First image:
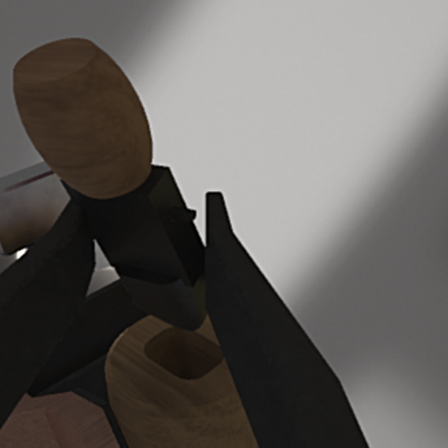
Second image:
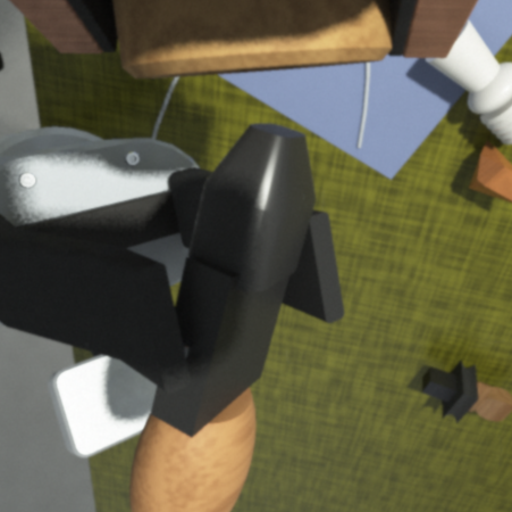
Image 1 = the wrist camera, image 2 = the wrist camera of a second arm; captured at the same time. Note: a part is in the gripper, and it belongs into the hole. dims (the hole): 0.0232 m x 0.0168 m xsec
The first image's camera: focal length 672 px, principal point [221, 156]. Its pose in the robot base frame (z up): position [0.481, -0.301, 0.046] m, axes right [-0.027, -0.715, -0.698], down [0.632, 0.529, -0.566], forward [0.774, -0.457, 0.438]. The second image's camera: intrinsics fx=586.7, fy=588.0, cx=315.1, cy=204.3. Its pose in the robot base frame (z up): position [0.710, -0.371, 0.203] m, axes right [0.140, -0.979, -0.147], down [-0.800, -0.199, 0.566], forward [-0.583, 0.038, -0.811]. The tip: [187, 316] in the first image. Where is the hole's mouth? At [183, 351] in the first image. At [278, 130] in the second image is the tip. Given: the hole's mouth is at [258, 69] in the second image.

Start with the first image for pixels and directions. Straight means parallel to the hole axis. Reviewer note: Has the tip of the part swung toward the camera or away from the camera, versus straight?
The tip has swung 13° away from the camera.
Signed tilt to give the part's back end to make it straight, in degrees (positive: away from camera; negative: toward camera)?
+13°
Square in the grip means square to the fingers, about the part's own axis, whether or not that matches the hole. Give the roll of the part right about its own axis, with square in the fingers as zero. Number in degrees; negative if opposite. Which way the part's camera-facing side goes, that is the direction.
-29
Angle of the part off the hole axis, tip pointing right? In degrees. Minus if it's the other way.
15
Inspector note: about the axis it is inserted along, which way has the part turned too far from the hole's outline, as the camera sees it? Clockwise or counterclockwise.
counterclockwise
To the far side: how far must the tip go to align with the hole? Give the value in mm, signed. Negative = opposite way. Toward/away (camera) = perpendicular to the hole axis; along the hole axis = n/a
-1.6
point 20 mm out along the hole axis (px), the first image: [178, 294]
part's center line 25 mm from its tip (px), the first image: [157, 259]
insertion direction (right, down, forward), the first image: [0.05, 0.91, 0.41]
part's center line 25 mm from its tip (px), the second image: [246, 256]
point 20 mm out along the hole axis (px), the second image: [268, 181]
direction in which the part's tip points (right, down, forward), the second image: [0.26, -0.93, -0.26]
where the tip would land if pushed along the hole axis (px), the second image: [273, 68]
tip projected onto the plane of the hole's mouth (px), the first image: [190, 346]
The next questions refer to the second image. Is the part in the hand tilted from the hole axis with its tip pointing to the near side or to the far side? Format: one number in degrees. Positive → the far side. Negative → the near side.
-5
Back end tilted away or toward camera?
away
